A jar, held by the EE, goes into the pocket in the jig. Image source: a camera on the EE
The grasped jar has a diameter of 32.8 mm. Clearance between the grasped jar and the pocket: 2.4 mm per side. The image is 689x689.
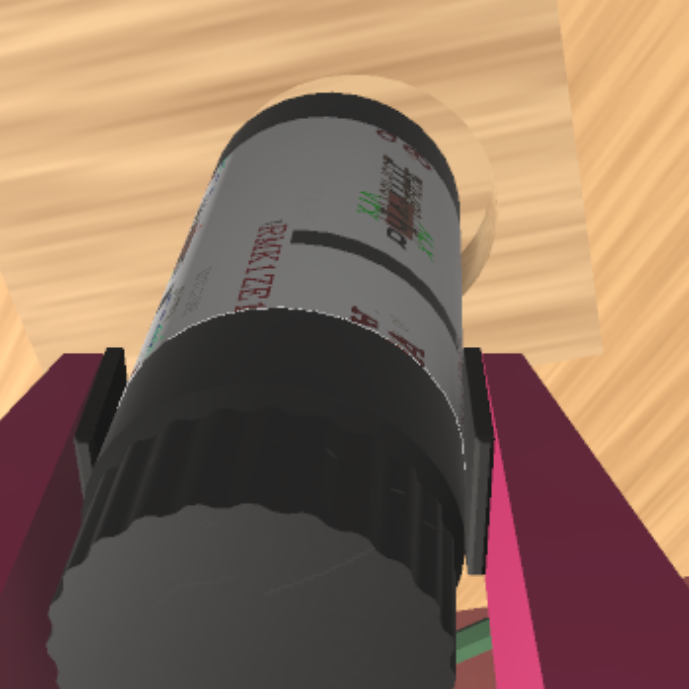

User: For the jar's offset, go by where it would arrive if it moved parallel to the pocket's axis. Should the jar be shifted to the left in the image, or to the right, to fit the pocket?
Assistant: It should be shifted to the right.
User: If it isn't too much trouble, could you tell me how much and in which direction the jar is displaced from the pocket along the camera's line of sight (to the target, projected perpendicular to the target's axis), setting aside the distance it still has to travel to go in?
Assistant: 1 mm toward the camera
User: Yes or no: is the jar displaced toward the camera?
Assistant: Yes
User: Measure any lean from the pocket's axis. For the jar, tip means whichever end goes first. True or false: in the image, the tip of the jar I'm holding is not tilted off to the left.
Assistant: True
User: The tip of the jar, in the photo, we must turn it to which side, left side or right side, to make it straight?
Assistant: left
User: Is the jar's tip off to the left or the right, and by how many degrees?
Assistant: The right, 2°
